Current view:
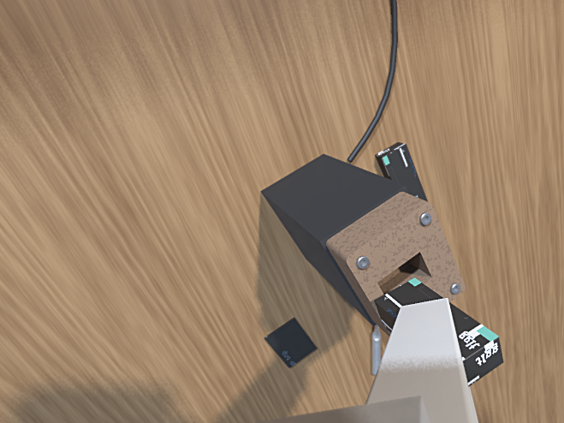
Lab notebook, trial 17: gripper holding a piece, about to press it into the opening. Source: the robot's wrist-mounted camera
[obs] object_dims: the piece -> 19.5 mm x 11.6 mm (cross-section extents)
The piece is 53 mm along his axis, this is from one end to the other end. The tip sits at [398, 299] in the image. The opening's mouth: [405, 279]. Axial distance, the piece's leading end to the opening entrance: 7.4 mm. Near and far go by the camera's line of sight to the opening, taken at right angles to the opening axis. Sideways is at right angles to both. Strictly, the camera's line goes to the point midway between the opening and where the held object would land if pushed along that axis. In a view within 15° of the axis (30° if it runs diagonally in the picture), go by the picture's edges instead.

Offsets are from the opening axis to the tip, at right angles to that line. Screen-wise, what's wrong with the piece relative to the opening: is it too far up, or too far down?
It's too far down on the screen.

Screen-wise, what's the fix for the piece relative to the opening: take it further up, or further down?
Take it further up on the screen.

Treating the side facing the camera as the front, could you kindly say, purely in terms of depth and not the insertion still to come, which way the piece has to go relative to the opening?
Toward the back

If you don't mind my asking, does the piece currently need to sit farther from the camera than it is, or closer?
farther

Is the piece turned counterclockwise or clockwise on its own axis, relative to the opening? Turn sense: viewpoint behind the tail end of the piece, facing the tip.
clockwise

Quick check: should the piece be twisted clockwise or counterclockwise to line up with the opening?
counterclockwise

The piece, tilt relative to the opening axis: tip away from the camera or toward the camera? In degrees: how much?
0°

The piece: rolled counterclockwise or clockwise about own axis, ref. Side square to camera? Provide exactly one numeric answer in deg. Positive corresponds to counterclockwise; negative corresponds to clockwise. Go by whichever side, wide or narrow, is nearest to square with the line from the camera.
-26

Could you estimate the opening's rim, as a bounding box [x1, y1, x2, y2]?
[377, 251, 432, 307]

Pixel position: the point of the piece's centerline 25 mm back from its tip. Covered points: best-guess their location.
[430, 326]

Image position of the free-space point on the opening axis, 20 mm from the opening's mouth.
[430, 298]

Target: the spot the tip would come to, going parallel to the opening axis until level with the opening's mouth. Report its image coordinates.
[389, 293]
